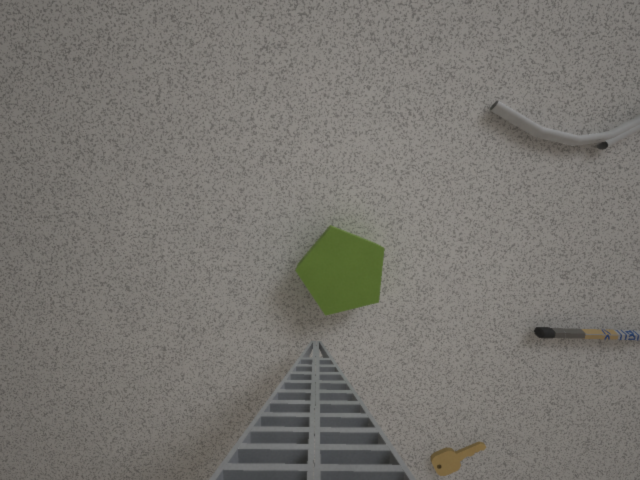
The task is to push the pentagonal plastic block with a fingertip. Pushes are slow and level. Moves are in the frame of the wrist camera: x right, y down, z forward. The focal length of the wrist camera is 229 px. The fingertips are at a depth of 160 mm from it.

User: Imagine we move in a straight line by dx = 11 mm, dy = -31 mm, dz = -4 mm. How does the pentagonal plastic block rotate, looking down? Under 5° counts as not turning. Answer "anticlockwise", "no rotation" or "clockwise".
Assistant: no rotation
